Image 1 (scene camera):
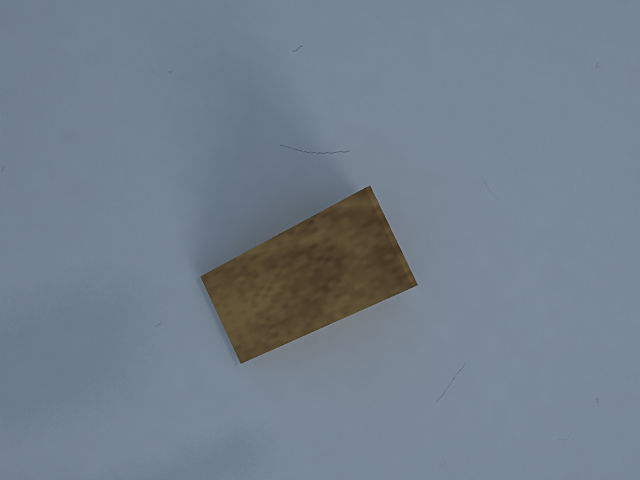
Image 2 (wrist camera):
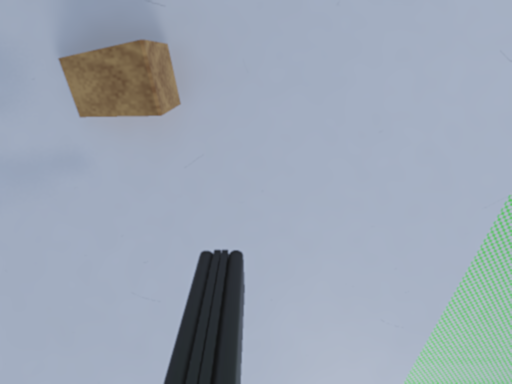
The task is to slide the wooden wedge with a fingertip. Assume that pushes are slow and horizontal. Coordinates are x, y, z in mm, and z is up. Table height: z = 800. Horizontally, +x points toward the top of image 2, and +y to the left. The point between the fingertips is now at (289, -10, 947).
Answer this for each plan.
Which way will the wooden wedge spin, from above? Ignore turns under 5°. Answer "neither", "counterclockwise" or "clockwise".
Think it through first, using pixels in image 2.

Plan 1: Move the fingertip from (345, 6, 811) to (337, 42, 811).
Center of mass: (128, 81)
Path: (214, 57) to (160, 72)
The line of the push goes through the center of mass.
That leaves almost no lever to turn it.
Answer: neither
